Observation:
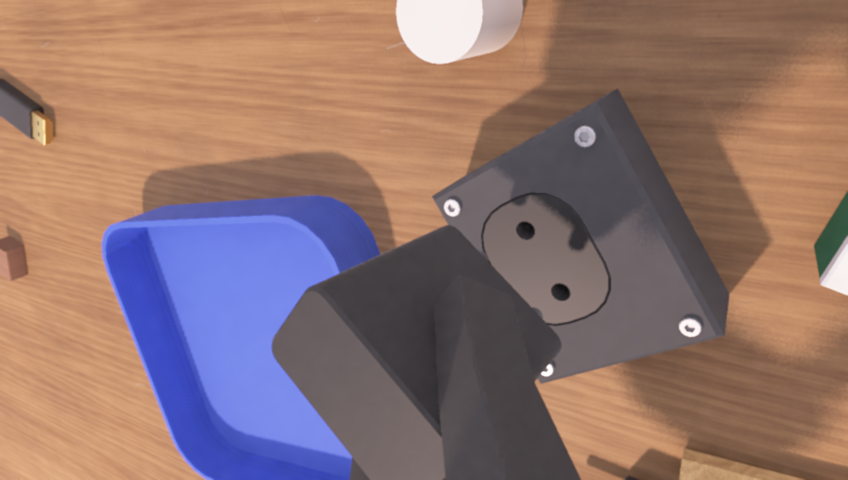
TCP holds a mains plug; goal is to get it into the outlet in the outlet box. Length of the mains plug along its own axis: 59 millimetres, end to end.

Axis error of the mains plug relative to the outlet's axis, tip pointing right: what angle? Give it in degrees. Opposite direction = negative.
4

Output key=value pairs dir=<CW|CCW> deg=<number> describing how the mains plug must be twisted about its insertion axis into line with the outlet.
dir=CW deg=20

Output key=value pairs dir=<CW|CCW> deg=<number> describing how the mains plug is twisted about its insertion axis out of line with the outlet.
dir=CCW deg=20

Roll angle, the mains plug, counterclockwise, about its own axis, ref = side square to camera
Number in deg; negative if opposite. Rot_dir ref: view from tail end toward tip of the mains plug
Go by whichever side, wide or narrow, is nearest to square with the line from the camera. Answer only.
7
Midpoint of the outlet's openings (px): [543, 261]
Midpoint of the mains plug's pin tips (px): [507, 286]
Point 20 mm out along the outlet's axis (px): [516, 294]
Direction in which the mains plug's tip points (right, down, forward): [0.54, -0.25, 0.81]
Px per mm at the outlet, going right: 3.7
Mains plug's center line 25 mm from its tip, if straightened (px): [465, 335]
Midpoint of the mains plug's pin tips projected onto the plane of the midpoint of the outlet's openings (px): [529, 261]
